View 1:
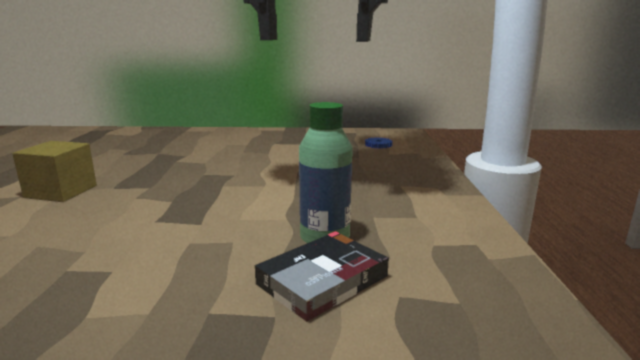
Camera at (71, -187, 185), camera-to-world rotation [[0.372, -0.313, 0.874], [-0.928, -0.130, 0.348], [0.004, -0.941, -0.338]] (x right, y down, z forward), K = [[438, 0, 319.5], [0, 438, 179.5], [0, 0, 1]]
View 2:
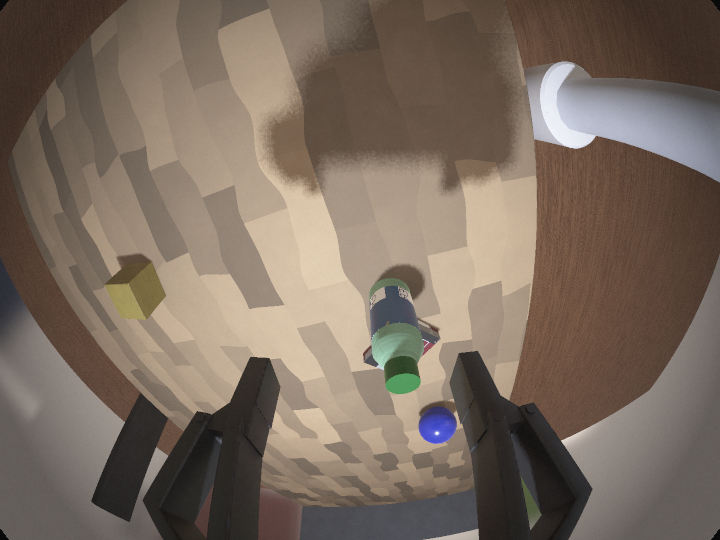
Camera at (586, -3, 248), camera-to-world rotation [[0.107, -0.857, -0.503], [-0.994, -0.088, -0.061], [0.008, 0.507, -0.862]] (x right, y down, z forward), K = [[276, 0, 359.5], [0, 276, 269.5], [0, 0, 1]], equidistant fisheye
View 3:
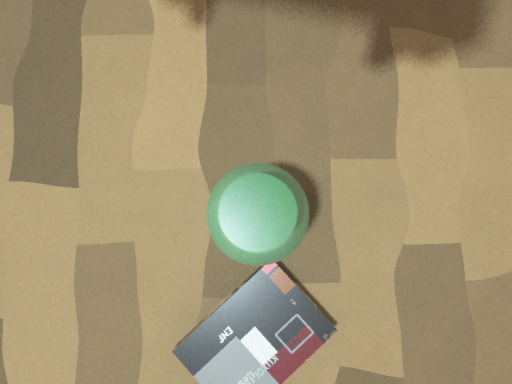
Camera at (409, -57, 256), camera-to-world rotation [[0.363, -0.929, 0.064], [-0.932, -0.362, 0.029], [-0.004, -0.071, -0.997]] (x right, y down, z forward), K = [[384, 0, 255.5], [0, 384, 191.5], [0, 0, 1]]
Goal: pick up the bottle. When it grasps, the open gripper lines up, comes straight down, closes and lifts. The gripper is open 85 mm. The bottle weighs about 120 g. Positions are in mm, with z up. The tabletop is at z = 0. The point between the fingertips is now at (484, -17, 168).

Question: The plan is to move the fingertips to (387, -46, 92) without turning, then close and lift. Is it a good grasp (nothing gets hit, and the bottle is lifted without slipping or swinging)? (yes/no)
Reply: no
